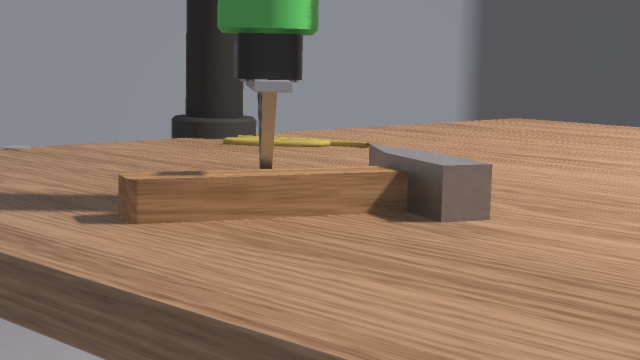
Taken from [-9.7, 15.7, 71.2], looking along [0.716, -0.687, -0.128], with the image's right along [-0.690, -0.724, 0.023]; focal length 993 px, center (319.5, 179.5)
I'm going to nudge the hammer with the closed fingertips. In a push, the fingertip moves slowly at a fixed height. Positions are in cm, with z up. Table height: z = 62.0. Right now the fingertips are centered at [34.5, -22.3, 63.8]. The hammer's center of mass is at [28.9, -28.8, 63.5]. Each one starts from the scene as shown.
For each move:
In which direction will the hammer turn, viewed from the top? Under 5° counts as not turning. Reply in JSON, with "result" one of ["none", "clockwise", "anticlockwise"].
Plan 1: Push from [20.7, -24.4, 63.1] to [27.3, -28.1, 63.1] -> {"result": "none"}
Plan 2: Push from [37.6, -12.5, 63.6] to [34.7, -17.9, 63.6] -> {"result": "none"}
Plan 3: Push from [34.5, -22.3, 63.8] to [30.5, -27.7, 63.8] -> {"result": "anticlockwise"}
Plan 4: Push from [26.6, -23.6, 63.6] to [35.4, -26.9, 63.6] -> {"result": "clockwise"}
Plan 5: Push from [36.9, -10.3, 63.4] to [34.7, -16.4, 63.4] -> {"result": "none"}
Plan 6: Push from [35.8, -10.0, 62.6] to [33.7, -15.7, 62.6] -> {"result": "none"}
